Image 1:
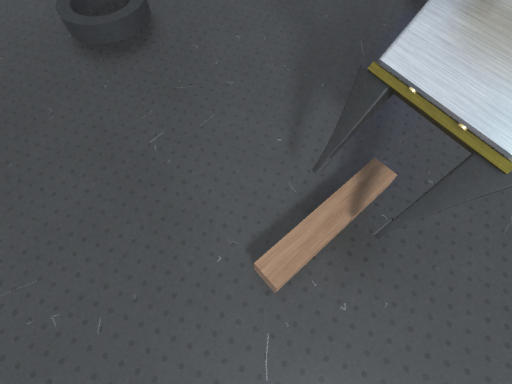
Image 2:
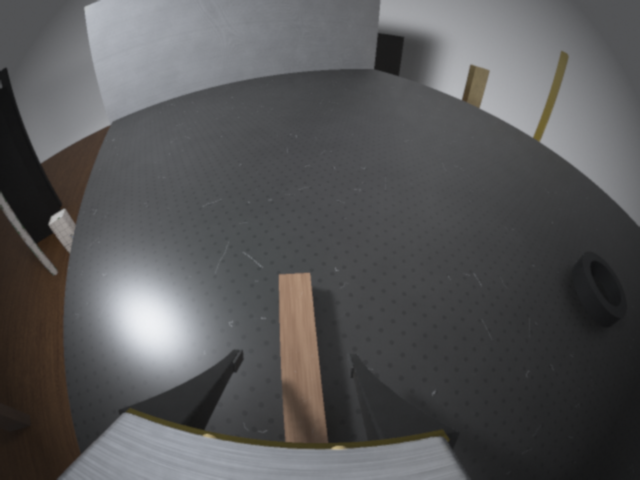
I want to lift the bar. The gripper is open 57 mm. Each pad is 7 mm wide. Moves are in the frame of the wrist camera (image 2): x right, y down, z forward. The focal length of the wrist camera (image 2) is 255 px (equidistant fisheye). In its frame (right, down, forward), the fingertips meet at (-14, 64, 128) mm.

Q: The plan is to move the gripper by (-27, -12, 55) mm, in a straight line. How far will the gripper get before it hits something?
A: About 42 mm

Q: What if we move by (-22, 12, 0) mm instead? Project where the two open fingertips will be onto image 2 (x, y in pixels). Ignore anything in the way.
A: (210, 367) and (307, 376)

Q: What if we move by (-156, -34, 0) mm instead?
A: (66, 277) and (109, 285)
